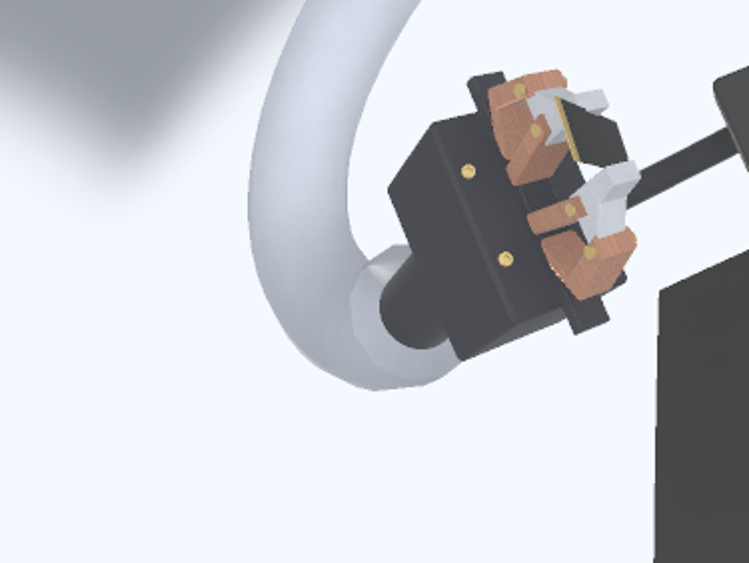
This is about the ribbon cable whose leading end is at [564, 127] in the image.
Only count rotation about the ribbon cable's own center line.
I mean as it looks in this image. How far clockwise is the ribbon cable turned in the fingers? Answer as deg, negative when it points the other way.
+6
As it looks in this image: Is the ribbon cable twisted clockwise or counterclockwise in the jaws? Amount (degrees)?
6° clockwise
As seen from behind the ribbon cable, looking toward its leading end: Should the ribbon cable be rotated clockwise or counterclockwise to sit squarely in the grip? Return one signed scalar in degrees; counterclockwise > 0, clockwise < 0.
-6
